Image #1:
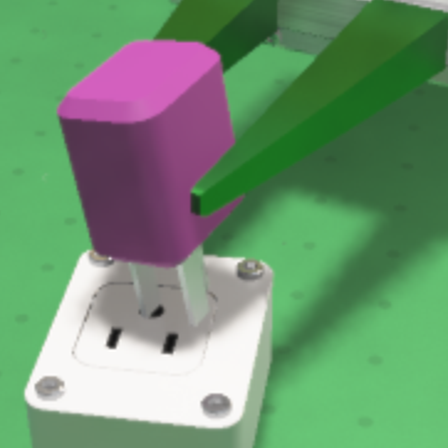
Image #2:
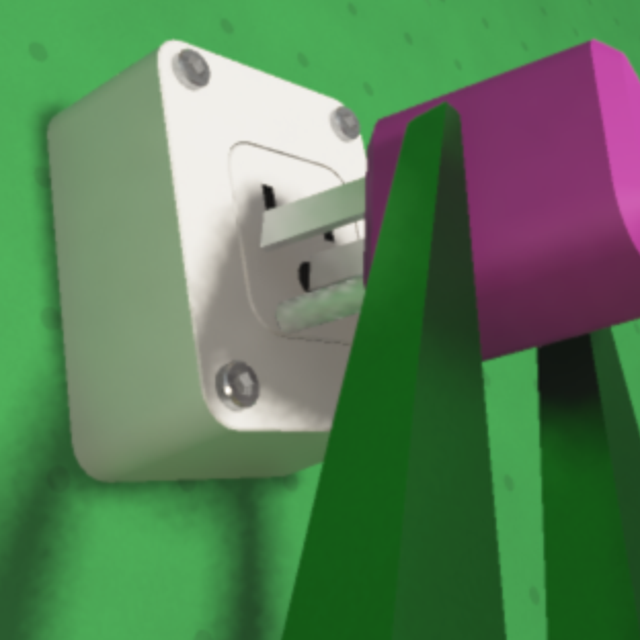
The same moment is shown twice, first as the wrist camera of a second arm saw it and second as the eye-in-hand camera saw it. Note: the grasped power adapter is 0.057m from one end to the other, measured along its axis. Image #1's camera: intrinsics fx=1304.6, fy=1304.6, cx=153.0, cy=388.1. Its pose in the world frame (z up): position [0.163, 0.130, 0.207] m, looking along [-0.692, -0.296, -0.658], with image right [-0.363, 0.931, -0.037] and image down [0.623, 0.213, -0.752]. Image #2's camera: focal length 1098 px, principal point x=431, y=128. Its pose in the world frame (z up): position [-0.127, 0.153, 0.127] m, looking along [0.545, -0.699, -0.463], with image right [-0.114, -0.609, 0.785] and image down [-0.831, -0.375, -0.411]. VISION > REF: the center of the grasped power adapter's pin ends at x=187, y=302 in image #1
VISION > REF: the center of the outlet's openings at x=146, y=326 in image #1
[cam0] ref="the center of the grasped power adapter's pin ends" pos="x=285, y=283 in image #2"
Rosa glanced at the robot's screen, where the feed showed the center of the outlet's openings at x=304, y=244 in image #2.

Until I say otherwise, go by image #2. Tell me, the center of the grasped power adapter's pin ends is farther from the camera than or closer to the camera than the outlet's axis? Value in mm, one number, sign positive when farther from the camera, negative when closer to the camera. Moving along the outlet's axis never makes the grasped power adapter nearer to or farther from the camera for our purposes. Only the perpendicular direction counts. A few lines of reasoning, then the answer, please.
Image #2: tip at x=285, y=283, outlet at x=304, y=244
Image #1: tip at x=187, y=302, outlet at x=146, y=326
Let g be the gap along the axis, d the offset away from image #2's camera, and s the offset downward in image #2
s ≈ 4.1 mm
In image #2 it looks -5.0 mm out along the axis: 0.81 g + 0.59 d - 0.01 s = -5.0
In image #1 it looks 9.5 mm across the axis (right is positive): -0.98 d - 0.19 s = 9.5
Solving: g = 1.5 mm, d = -10.5 mm
Answer: -10.5
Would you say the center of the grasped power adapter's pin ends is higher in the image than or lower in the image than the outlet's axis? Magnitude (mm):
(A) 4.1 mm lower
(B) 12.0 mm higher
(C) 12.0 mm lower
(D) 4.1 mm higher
A
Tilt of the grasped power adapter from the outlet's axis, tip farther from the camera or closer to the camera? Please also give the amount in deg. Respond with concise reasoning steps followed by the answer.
If it were straight, the grasped power adapter would be seen about 52° from end-on
It's seen about 60° from end-on
Its tail end leans 60 - 52 = 8° farther from the camera, so its tip points closer to the camera
Answer: Closer, 8°
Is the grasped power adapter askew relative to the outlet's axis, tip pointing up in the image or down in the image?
Up
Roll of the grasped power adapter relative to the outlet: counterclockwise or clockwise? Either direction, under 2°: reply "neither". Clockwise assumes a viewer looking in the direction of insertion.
Clockwise
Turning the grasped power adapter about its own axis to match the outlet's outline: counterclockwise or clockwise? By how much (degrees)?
Counterclockwise, 20°
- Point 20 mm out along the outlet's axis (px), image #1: x=142, y=253
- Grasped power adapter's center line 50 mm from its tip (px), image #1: x=142, y=99
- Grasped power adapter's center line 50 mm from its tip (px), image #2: x=609, y=178
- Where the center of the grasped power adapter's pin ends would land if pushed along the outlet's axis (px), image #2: x=278, y=287
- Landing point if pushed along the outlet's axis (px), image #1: x=187, y=307
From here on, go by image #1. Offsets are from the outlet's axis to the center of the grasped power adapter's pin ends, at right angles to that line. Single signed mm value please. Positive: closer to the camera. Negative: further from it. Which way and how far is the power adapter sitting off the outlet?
-6.2
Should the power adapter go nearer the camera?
Yes
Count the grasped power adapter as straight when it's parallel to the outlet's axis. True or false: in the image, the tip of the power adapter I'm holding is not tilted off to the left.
True
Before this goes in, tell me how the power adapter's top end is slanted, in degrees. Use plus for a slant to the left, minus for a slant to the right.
+9°
